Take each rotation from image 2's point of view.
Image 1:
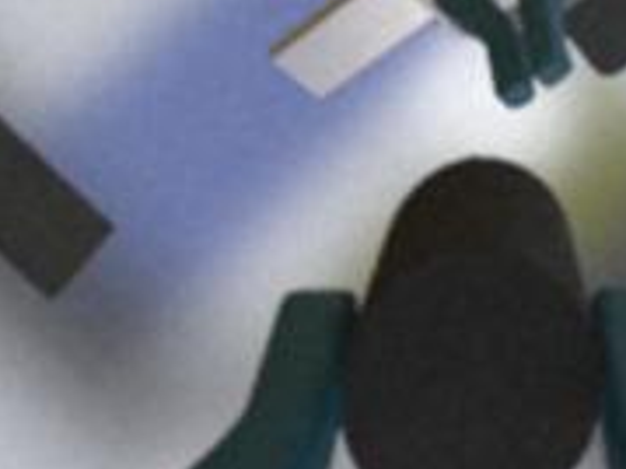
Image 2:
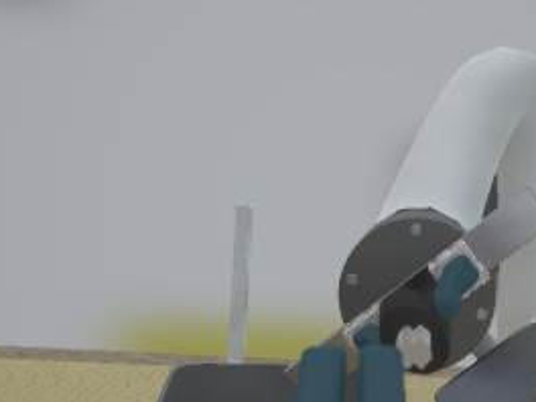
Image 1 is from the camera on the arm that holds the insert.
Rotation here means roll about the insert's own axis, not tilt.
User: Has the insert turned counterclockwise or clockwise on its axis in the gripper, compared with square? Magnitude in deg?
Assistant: counterclockwise, 10°

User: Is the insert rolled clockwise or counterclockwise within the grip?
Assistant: counterclockwise
